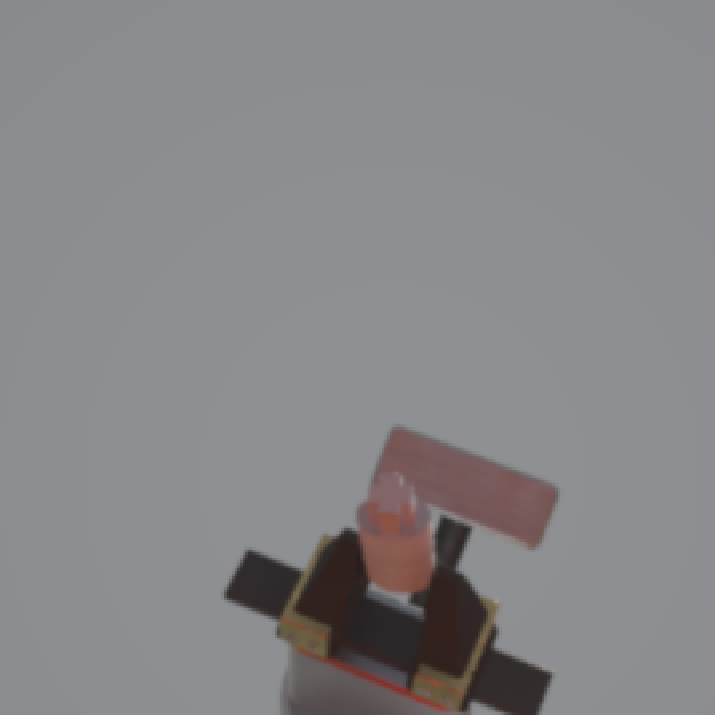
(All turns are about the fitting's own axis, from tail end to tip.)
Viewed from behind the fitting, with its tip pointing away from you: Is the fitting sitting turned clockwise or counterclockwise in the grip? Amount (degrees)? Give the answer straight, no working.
clockwise, 19°

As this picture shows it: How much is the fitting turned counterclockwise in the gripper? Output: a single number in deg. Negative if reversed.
19
